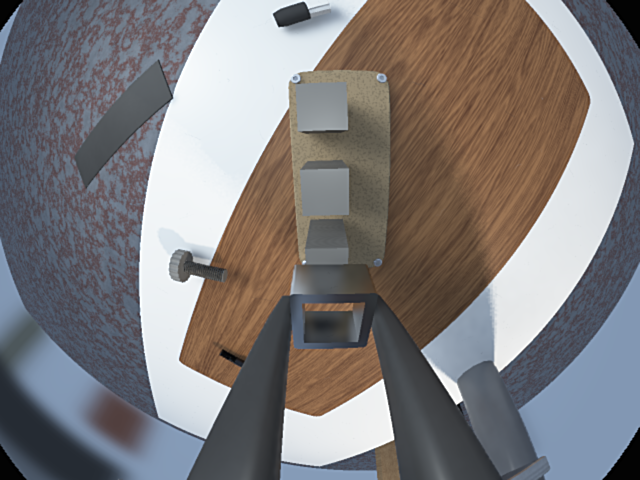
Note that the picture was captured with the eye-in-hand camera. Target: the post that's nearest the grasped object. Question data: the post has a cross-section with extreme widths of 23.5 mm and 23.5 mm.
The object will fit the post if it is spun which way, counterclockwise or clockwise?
counterclockwise
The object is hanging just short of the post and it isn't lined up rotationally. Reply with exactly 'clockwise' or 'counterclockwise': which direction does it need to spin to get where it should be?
counterclockwise
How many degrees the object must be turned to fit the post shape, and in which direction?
2.5° counterclockwise
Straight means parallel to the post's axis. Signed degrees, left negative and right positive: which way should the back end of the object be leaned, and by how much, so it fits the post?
-2.6°
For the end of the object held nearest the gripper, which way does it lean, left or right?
right
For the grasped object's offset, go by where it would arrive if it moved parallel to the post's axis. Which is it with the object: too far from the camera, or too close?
Too far from the camera, 2.6 mm.
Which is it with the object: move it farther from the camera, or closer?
Move it closer to the camera, 2.6 mm.
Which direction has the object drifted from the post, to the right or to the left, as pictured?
It has drifted to the right.
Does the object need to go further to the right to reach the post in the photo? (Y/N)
N
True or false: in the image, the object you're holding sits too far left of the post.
False
